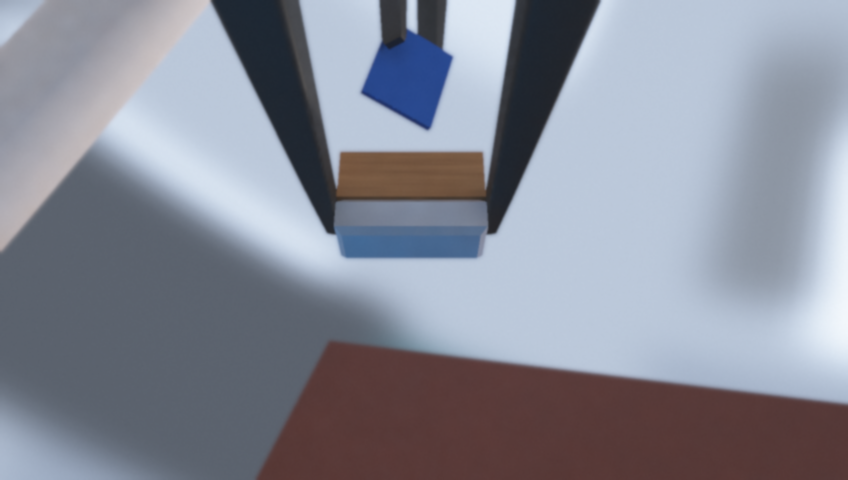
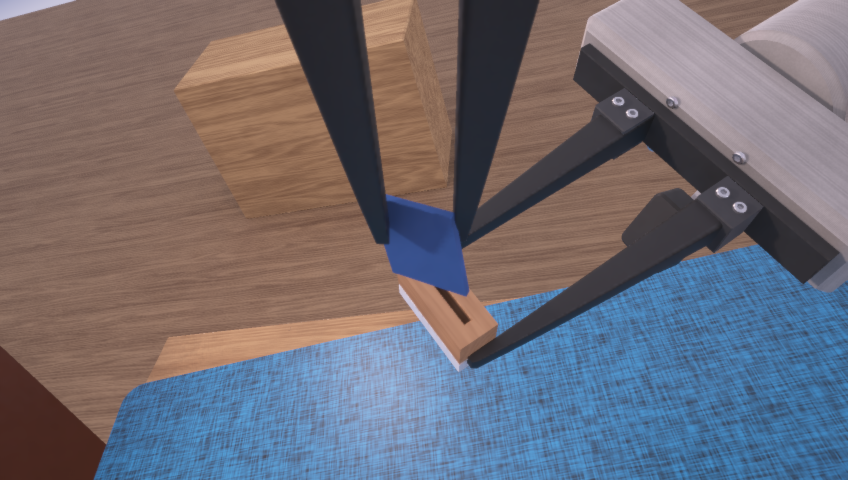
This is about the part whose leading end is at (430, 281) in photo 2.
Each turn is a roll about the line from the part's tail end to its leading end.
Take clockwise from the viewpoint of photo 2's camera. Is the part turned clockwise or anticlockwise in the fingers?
Clockwise

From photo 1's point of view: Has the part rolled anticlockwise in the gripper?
Yes

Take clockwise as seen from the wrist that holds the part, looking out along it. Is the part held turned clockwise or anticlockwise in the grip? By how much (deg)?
Clockwise, 29 degrees
